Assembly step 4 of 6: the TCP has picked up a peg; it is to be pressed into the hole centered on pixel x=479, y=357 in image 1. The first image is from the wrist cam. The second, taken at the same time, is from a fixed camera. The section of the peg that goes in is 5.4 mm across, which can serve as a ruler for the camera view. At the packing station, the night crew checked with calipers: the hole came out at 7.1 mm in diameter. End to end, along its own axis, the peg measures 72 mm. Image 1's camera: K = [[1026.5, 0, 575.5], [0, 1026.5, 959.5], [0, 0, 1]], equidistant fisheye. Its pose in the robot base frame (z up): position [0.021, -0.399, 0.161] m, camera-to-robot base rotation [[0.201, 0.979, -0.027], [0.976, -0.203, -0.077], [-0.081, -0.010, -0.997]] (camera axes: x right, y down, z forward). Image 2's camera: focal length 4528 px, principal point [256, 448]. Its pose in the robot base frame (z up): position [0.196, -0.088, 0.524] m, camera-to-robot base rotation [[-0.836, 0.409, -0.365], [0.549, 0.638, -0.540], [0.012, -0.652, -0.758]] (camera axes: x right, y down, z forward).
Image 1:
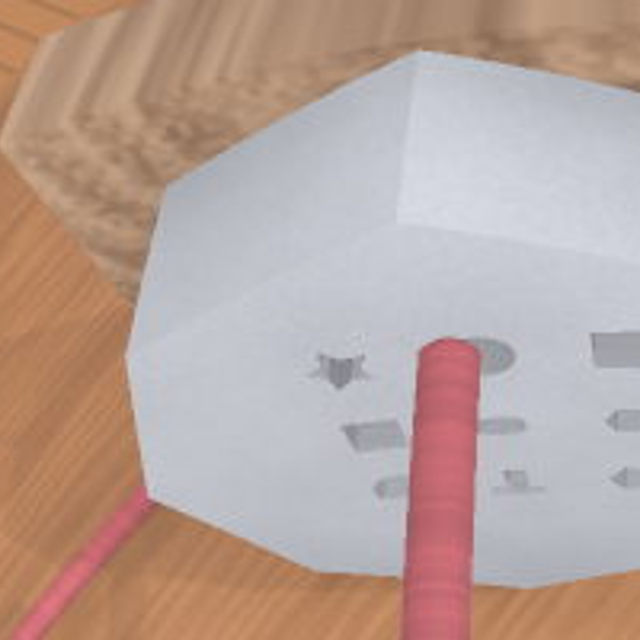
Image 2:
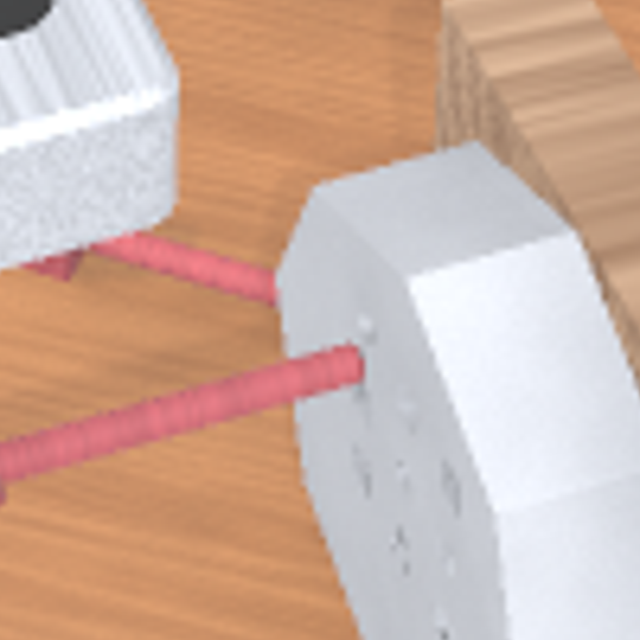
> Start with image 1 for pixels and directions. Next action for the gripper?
Shift the peg 3 mm right and 12 mm farther from the camera. Then slide it straight in.
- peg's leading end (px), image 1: [449, 350]
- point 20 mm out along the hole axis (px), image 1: [472, 533]
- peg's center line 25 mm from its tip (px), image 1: [436, 613]
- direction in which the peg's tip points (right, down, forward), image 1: [0.00, -1.00, 0.01]
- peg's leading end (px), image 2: [359, 361]
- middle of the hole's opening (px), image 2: [408, 408]
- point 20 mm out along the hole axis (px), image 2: [267, 449]
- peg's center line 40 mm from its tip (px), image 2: [69, 444]
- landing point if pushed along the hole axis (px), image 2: [411, 346]
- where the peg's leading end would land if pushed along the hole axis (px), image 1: [454, 288]

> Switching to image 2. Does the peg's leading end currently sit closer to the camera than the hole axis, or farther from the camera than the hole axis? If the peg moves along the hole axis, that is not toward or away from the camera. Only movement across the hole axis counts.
closer

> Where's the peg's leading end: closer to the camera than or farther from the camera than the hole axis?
closer
